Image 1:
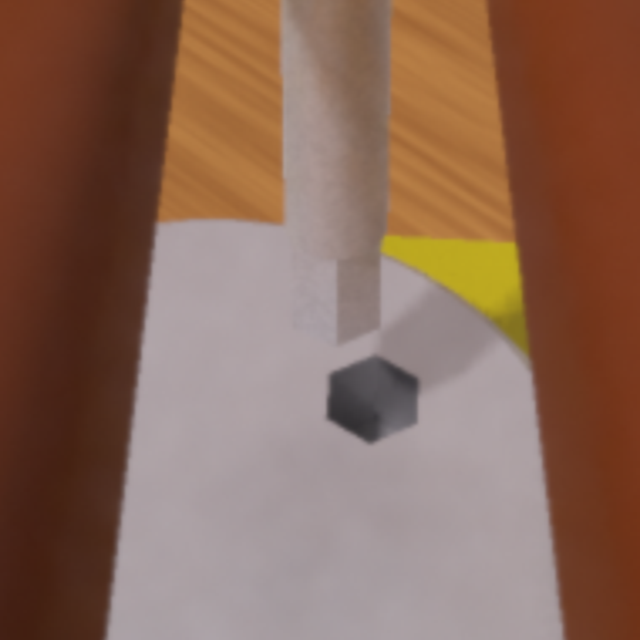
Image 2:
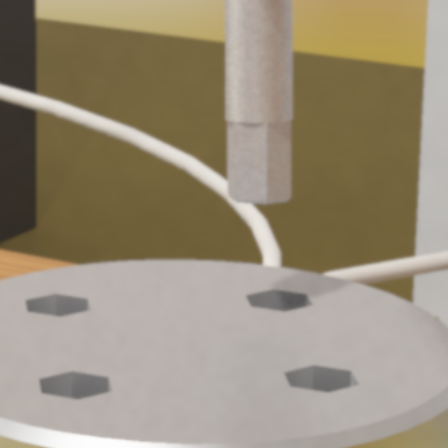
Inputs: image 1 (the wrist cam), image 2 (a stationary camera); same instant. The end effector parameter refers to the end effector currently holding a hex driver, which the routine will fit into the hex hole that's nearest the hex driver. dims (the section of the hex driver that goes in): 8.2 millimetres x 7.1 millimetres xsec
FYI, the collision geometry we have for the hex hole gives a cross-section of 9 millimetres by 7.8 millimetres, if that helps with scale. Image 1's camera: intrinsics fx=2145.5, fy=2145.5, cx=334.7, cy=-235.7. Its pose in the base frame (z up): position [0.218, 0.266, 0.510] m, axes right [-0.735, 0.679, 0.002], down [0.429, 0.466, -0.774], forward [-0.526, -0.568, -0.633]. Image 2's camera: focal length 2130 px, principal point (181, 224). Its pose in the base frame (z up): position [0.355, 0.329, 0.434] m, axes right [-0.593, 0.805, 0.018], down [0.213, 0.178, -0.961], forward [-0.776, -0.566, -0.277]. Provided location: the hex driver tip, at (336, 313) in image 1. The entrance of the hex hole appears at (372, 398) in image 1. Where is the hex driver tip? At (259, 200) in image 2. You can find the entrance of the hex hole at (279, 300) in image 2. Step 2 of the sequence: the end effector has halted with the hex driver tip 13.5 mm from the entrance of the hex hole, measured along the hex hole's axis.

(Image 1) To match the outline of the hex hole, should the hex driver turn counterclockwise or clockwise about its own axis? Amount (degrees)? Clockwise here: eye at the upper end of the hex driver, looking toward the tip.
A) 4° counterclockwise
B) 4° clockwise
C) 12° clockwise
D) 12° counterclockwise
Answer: B
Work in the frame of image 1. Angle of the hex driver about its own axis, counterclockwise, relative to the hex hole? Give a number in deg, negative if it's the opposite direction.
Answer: 4
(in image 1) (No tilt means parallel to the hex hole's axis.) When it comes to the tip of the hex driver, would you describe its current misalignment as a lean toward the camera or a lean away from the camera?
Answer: Toward
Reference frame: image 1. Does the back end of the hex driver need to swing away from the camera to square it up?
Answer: No
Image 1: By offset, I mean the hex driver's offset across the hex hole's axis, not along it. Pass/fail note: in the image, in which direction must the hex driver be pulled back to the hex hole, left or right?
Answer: Right
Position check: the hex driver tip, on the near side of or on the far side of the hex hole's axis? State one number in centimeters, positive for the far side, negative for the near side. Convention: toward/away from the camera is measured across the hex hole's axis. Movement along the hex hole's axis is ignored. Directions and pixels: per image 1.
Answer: -0.1
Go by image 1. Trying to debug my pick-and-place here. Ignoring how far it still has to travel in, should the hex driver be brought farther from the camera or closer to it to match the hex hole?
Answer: Farther
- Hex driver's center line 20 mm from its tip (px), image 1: (336, 126)
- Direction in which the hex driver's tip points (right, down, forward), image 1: [0.00, 0.85, 0.52]
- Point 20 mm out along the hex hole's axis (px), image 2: (284, 145)
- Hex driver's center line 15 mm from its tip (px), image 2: (258, 78)
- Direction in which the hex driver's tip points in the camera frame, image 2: [0.01, 0.99, 0.15]
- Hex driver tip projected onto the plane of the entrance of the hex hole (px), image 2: (256, 304)
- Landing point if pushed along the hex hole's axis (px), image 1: (335, 410)
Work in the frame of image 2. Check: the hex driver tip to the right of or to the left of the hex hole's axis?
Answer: Left
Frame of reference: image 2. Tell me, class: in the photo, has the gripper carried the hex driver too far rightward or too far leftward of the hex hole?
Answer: It has carried it too far leftward.
